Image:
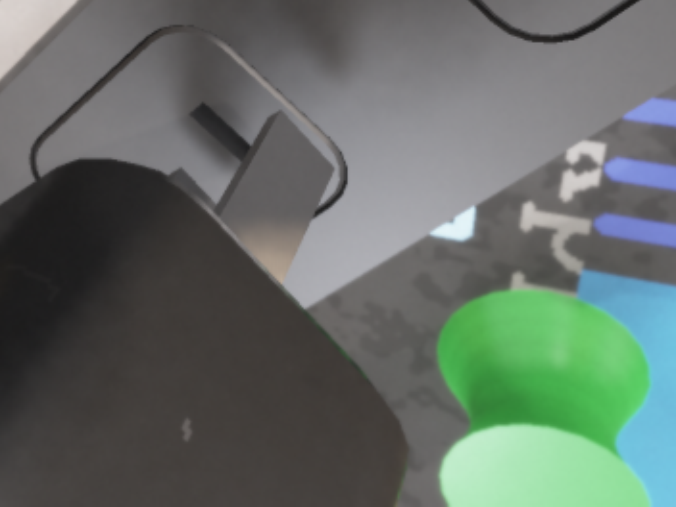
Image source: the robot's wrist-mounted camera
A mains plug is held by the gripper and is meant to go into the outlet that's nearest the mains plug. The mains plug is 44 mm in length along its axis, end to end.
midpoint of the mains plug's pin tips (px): [250, 168]
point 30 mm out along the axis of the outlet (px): [25, 480]
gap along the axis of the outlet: 3.3 mm
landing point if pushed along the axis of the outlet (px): [260, 143]
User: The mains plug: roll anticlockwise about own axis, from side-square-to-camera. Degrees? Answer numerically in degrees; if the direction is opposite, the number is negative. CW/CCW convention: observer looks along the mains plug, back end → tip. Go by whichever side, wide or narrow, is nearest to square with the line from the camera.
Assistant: -23
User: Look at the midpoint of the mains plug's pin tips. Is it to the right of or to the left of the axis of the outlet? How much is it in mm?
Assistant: 5.4 mm right
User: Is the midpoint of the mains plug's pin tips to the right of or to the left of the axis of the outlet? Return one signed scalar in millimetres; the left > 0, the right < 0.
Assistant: -5.4
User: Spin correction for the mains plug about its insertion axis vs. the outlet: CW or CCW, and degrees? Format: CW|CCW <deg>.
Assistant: CCW 4
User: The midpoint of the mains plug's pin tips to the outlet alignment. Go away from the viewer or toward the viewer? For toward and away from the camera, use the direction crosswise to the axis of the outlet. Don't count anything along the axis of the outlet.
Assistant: away
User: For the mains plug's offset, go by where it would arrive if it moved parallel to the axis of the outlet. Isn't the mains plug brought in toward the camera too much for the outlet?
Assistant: Yes
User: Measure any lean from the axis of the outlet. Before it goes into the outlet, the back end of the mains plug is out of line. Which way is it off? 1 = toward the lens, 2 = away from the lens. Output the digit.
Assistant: 2
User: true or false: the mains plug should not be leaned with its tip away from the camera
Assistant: false
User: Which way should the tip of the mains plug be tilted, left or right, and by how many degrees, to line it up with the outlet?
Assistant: Left, 6 degrees
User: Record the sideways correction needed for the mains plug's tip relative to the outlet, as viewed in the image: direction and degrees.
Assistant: Left, 6°
